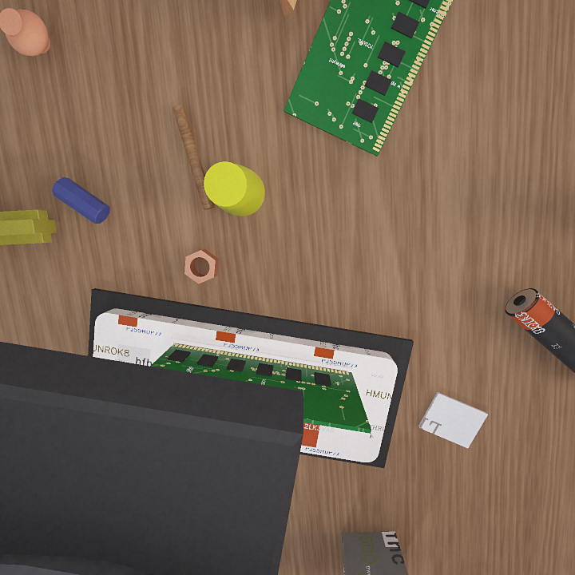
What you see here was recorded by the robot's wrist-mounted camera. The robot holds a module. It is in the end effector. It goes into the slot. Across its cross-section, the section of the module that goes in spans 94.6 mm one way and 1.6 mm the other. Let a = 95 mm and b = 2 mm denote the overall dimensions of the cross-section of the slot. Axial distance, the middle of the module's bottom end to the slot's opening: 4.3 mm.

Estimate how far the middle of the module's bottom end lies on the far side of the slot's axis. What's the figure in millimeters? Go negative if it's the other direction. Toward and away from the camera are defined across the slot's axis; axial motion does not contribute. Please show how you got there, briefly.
Leading end at [262, 359], slot at [260, 358]
Gap along the axis ≈ 4.3 mm
Pushed straight in, it lands at [263, 356]
Its miss has a component of 3.3 px toward the camera
Scale that way ≈ 1.75 px/mm
Offset = 3.3 / 1.75 = 1.9 mm
Answer: -1.9
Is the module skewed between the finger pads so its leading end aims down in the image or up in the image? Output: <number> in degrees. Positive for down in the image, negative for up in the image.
1
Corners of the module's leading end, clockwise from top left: [178, 344], [347, 371], [346, 374], [178, 346]
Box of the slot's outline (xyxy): [176, 343, 344, 374]
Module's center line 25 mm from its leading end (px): [256, 379]
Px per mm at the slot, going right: 1.9
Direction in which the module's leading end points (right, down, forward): [0.04, -0.17, 0.98]
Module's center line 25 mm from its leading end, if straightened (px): [256, 379]
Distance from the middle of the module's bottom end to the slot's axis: 2.3 mm
